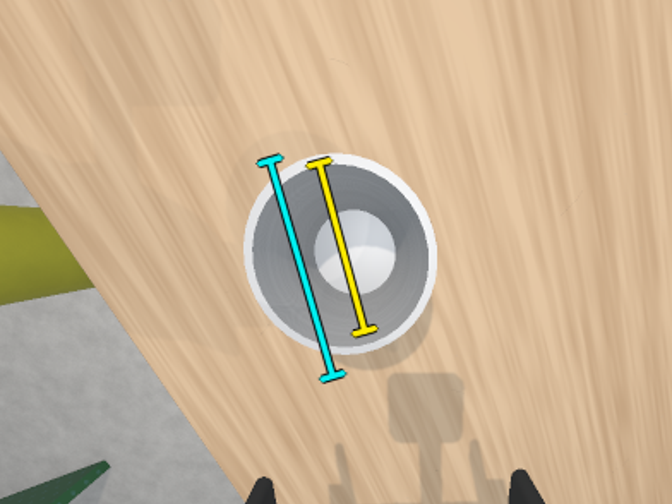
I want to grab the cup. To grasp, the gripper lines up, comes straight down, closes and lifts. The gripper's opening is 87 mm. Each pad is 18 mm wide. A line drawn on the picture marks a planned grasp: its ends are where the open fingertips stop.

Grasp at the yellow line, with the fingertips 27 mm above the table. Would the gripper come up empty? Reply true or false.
false
